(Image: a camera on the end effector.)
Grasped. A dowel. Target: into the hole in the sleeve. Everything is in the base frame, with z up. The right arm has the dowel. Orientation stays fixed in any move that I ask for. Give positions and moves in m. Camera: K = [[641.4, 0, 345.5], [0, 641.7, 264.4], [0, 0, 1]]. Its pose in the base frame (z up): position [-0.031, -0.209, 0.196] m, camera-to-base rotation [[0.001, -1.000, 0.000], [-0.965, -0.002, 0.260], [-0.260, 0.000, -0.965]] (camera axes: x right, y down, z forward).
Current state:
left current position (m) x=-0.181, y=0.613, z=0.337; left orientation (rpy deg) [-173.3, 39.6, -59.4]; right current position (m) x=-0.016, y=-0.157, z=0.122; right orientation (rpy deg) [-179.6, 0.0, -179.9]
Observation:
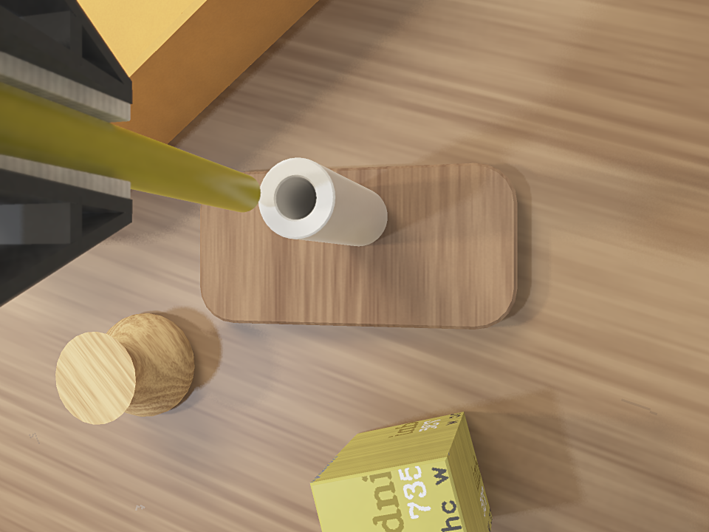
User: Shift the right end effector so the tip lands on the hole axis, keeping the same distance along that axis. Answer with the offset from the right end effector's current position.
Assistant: x=-0.001, y=-0.009, z=0.000
